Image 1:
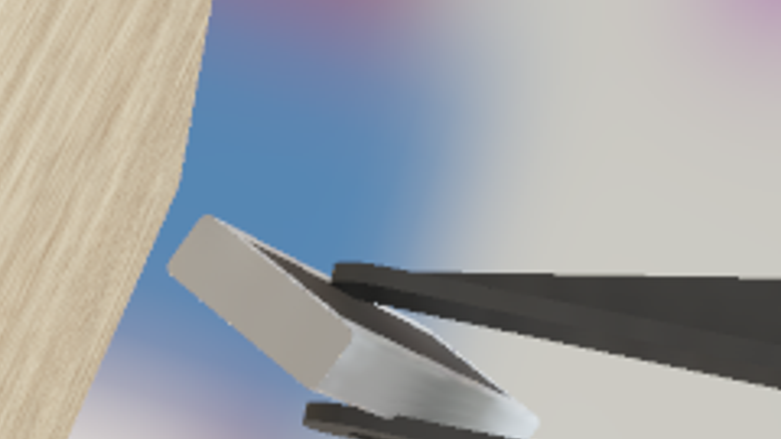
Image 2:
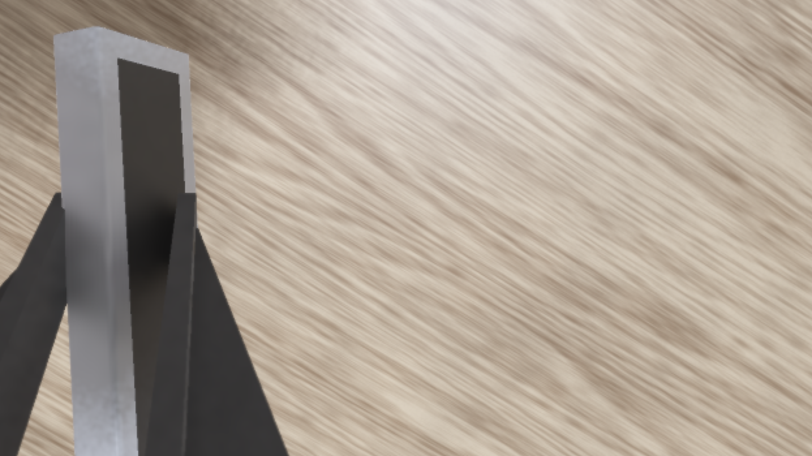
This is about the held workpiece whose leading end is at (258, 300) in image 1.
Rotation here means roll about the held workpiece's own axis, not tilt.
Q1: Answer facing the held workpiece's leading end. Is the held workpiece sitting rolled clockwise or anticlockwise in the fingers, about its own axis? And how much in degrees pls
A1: clockwise, 29 degrees

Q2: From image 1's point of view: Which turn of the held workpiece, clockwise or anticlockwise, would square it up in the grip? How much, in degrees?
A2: anticlockwise, 29 degrees

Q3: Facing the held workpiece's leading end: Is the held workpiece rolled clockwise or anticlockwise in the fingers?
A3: clockwise
